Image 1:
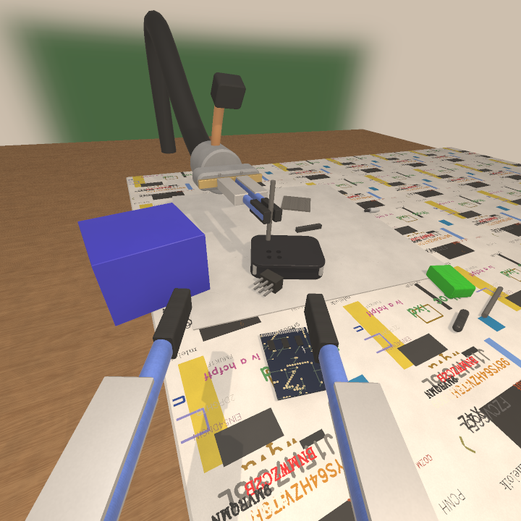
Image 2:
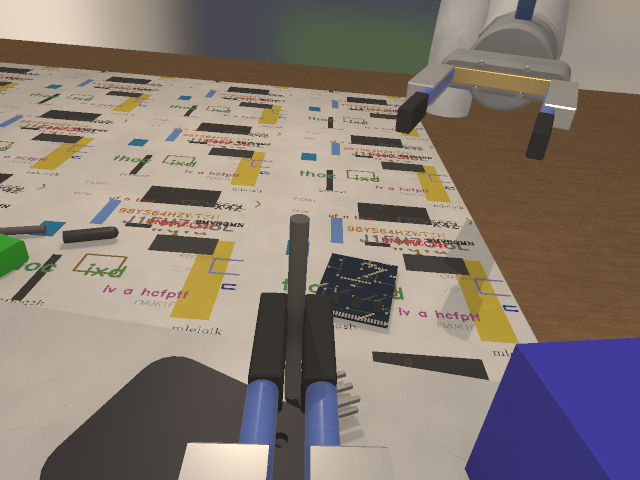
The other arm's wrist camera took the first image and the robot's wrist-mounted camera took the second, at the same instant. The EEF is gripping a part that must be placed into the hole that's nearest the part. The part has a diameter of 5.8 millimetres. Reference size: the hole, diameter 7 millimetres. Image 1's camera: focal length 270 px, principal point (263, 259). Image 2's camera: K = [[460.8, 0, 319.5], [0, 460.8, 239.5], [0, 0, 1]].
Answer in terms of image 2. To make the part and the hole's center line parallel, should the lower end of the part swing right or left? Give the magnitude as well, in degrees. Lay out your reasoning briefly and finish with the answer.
Lower end at (292, 393)
50 mm back along its center line: (296, 284)
If it were straight, that would be at (299, 285)
The difference has a component of 2.7 px left
At about 3.18 px/mm, that's 2.7 / 3.18 = 0.8 mm
Its rear end leans asin(0.8 / 50) = 1° that way, so its lower end points right
Answer: left, 1°
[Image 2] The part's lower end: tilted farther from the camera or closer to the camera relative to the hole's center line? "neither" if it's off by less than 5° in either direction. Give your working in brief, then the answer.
If it were straight, the part would be seen about 40° from end-on
It's seen about 41° from end-on
Its rear end leans 41 - 40 = 1° farther from the camera, so its lower end points closer to the camera
Answer: neither
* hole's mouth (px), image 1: (269, 257)
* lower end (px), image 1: (268, 239)
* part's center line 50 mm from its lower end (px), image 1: (271, 201)
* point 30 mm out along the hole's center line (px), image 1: (270, 237)
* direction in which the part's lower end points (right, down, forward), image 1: [-0.06, 0.81, 0.58]
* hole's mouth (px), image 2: (279, 439)
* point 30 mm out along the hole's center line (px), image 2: (282, 389)
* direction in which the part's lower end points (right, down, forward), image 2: [-0.06, 0.86, 0.51]
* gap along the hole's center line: 27.5 mm
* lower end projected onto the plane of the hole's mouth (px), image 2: (288, 439)
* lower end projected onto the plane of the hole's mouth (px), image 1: (266, 257)
